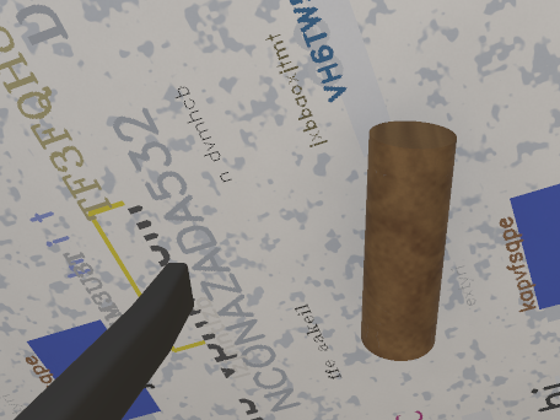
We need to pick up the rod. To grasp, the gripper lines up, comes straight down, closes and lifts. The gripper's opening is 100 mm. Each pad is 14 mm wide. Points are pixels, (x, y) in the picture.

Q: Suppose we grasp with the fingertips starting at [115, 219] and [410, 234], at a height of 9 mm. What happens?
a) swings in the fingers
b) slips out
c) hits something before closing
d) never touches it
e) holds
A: c
